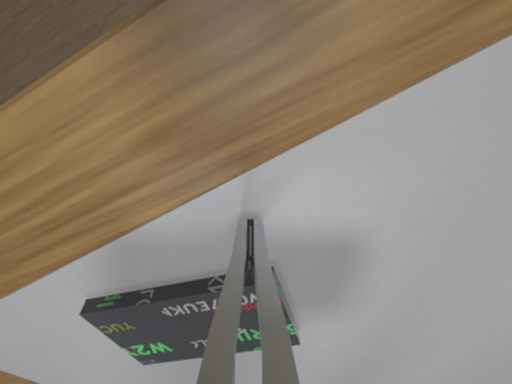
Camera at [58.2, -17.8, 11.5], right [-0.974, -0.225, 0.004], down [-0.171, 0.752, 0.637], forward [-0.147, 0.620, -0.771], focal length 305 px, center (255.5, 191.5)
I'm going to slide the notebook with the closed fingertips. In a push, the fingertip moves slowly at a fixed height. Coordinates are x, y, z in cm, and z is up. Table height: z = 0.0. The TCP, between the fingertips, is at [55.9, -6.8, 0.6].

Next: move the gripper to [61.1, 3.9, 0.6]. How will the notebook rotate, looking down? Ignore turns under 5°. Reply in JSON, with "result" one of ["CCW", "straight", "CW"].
{"result": "CCW"}
